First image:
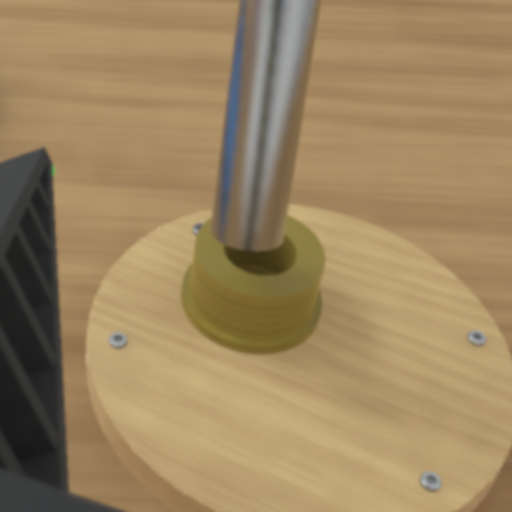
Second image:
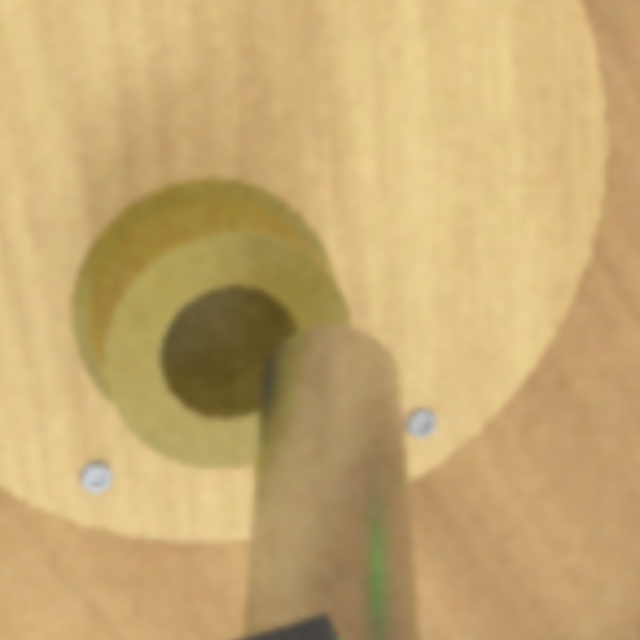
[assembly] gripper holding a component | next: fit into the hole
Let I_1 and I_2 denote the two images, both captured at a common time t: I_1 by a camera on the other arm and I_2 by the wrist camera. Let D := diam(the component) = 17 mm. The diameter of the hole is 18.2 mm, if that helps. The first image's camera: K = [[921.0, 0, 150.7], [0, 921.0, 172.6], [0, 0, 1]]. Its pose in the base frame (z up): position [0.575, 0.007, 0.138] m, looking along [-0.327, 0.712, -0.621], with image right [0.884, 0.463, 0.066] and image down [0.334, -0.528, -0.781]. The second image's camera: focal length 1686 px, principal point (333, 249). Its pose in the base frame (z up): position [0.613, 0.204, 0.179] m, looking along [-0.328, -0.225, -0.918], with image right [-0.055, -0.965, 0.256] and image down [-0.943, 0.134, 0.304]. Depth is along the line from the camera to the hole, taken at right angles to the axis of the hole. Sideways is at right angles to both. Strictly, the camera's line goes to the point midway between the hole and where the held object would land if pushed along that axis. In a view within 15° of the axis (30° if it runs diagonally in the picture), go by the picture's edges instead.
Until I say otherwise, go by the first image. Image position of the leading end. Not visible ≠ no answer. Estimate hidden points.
(246, 234)
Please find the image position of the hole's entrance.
(260, 249)
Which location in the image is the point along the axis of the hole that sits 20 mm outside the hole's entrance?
(272, 186)
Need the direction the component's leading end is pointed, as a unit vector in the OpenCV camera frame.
[-0.09, 0.92, 0.37]
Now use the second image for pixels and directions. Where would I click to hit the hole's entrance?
(231, 353)
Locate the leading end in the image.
(331, 386)
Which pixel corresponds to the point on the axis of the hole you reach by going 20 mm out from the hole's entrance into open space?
(266, 416)
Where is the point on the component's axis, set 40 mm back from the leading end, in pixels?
(331, 588)
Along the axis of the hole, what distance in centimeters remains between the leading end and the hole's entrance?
1.2 cm
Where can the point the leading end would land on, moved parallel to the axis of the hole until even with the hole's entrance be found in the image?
(307, 350)
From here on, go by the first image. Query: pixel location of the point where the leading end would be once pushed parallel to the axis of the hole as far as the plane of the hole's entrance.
(240, 272)
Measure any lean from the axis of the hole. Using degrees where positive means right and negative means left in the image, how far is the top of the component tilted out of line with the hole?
-2°
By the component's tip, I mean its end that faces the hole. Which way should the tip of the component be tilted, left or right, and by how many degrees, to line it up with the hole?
Left, 2 degrees
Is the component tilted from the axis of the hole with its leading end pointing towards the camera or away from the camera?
towards
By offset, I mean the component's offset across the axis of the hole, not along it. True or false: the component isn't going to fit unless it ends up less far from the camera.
False
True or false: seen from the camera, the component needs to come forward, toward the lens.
False
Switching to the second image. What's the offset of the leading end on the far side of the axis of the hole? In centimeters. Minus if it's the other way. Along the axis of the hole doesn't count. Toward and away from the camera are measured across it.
0.5
